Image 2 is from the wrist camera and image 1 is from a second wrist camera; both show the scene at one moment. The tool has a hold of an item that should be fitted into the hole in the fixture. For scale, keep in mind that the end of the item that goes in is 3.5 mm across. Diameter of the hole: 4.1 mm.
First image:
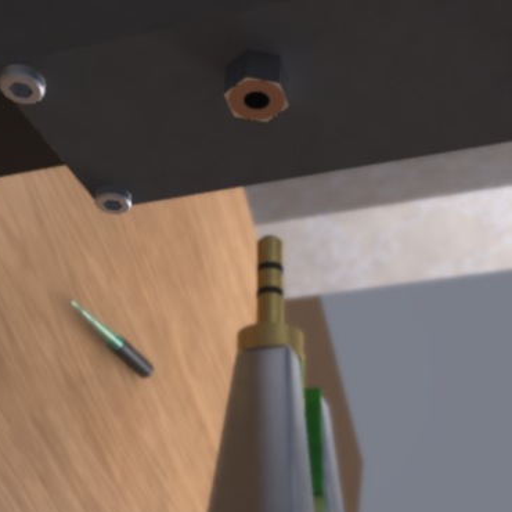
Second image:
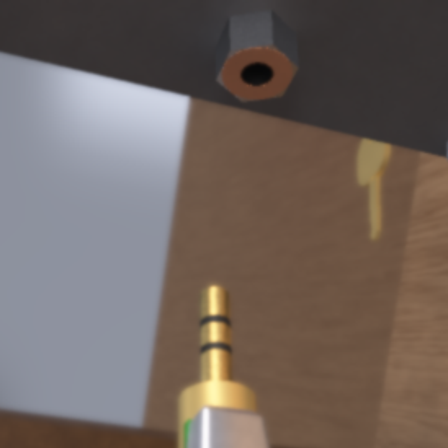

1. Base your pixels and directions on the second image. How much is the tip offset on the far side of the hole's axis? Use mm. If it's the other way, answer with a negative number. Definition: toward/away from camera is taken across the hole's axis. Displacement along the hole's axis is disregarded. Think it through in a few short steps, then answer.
The second image: tip at x=214, y=291, hole at x=257, y=74
The first image: tip at x=269, y=240, hole at x=256, y=100
Let g be the gap along the axis, d the offset away from the second image's camera, and s the offset to the right in the second image
s ≈ -5.5 mm
In the second image it looks 23.1 mm out along the axis: 0.73 g + 0.69 d + 0.02 s = 23.1
In the first image it looks 17.6 mm out along the axis: 0.75 g - 0.51 d + 0.42 s = 17.6
Solving: g = 28.7 mm, d = 3.2 mm
Answer: 3.2
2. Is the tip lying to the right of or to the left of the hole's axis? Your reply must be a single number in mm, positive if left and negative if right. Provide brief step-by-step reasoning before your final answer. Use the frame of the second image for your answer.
Tip at x=214, y=291, hole at x=257, y=74
Gap along the axis ≈ 28.8 mm
Pushed straight in, it lands at x=212, y=95
Its miss has a component of 44.7 px left
Scale that way ≈ 8.07 px/mm
Offset = 44.7 / 8.07 = 5.5 mm
Answer: 5.5
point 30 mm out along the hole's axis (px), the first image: x=253, y=270
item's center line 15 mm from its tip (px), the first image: x=269, y=343
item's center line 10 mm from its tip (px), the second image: x=216, y=367
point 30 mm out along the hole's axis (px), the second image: x=263, y=283
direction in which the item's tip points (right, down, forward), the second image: [-0.01, -0.90, 0.43]
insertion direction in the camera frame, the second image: [0.00, -0.92, 0.39]
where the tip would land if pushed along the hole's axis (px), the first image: x=271, y=71
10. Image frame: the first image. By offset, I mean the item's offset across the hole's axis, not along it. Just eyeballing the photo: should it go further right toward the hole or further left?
It should go further left.
